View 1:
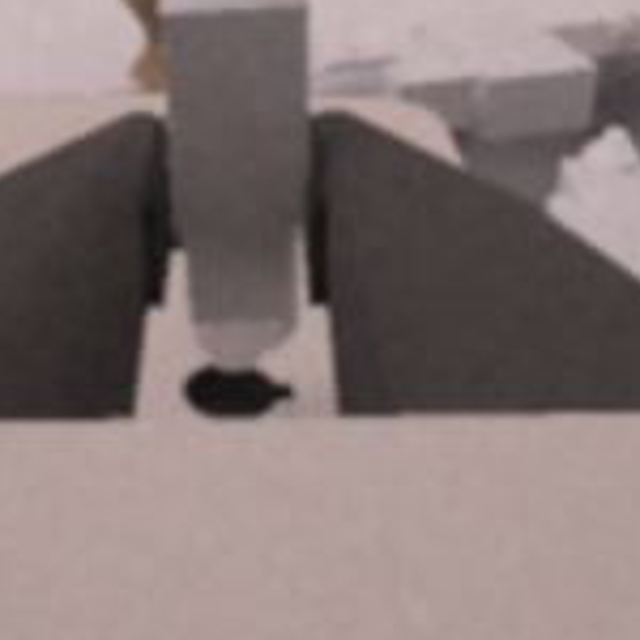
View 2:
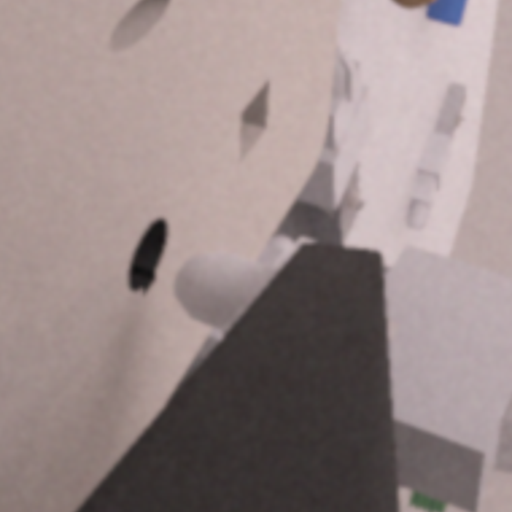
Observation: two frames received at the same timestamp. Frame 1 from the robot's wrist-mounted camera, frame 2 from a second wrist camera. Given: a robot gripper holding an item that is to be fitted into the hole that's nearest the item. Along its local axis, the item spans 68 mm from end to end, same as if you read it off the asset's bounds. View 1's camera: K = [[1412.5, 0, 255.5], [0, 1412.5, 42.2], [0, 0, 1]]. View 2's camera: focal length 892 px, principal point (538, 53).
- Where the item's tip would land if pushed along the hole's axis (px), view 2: (140, 264)
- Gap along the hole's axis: 0.0056 m
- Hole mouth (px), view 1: (230, 391)
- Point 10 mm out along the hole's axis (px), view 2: (230, 277)
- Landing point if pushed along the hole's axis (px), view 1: (232, 402)
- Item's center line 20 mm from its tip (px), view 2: (344, 333)
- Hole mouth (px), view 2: (148, 254)
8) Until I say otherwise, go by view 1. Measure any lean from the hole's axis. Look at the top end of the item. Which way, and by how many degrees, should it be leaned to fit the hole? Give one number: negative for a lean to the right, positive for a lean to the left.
-4°
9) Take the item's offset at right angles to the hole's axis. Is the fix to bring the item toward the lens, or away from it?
Away from the lens, 1.6 mm.
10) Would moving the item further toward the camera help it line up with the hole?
No
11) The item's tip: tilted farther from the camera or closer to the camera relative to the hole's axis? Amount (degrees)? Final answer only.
9 deg farther
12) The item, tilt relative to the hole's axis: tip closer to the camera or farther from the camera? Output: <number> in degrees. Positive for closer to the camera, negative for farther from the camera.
-9
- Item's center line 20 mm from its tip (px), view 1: (230, 162)
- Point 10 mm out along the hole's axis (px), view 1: (236, 295)
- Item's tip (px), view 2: (187, 277)
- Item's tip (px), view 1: (235, 348)
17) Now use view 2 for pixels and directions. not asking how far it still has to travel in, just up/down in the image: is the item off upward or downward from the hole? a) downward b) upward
a
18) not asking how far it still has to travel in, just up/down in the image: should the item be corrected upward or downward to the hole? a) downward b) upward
b
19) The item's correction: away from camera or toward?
Away from the camera.
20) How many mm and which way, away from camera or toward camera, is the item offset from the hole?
1.1 mm toward the camera.
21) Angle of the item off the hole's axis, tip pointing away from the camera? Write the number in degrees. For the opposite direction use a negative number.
+10
